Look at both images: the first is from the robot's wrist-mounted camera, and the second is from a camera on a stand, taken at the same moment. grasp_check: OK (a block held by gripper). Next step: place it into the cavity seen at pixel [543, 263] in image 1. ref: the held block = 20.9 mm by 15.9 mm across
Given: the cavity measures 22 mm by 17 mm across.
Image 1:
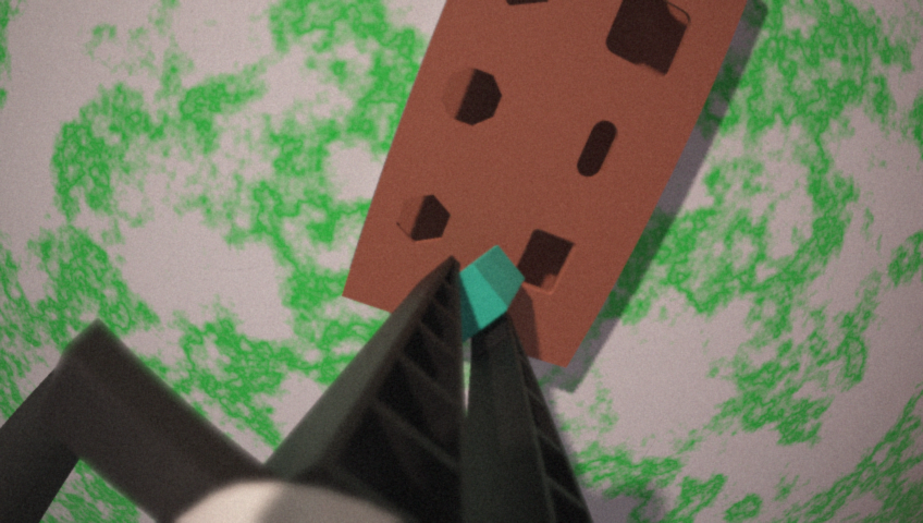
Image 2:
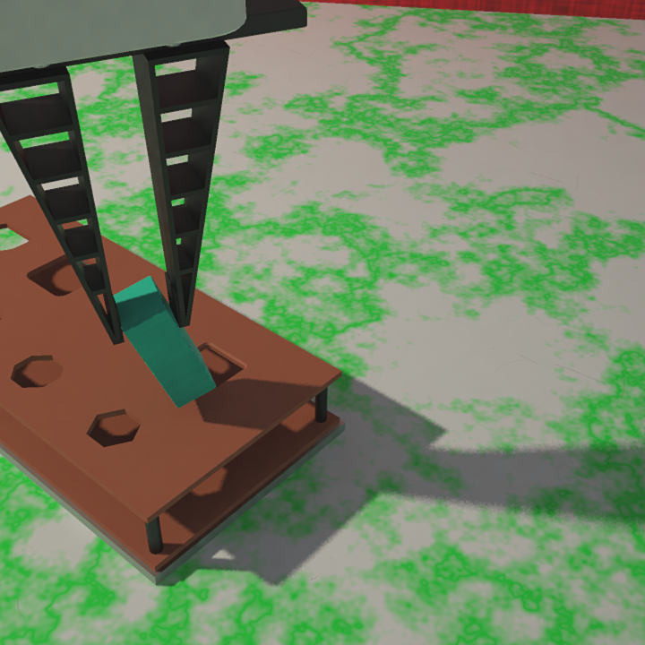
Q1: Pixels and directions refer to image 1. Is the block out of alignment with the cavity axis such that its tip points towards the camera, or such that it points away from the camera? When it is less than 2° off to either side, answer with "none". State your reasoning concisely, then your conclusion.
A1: Tip at x=489, y=279
30 mm back along its center line: x=471, y=298
If it were straight, that would be at x=496, y=323
The difference has a component of 27.4 px towards the camera
At about 2.89 px/mm, that's 27.4 / 2.89 = 9.5 mm
Its back end leans asin(9.5 / 30) = 18° that way, so its tip points away from the camera
So: away

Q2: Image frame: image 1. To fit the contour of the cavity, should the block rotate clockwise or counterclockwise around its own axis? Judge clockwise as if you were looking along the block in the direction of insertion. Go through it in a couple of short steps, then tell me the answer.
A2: Across its tip, its midline runs from x=475, y=261 to x=503, y=296
Matched to the cavity, that would run from x=469, y=269 to x=509, y=288
So it's rolled about 27° clockwise
So: counterclockwise
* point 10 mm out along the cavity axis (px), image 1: x=548, y=274
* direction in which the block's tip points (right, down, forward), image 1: [0.24, -0.15, 0.96]
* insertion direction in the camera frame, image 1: [-0.02, -0.40, 0.92]
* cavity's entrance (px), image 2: x=211, y=363
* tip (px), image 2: x=189, y=380
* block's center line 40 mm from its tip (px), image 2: x=140, y=307
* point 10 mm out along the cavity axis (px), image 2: x=209, y=344
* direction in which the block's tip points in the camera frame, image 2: [0.31, 0.65, 0.70]
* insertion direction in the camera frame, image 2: [-0.01, 0.79, 0.61]
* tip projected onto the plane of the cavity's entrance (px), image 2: x=191, y=399
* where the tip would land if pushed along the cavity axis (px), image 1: x=487, y=267
